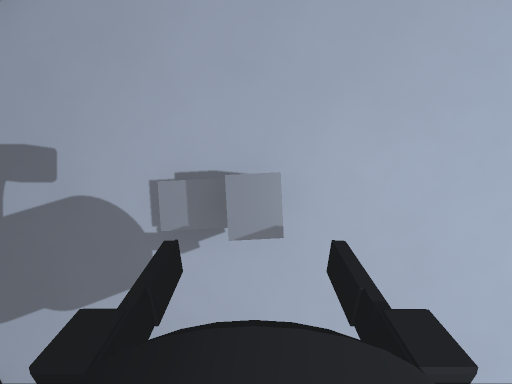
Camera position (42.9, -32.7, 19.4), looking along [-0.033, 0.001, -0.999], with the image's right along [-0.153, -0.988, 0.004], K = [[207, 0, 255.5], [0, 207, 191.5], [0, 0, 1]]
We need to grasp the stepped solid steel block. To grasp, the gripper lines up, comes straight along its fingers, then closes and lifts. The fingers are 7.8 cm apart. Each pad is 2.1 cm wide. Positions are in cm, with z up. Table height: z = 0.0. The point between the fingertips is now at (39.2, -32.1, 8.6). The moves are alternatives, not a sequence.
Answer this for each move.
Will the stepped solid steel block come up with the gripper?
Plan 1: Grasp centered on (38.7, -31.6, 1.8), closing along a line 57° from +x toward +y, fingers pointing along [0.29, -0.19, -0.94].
No.
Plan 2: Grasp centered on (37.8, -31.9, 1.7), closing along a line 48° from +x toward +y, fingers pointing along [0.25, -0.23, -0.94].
No.
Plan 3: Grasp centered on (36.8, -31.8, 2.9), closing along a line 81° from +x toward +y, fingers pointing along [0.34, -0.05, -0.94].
No.
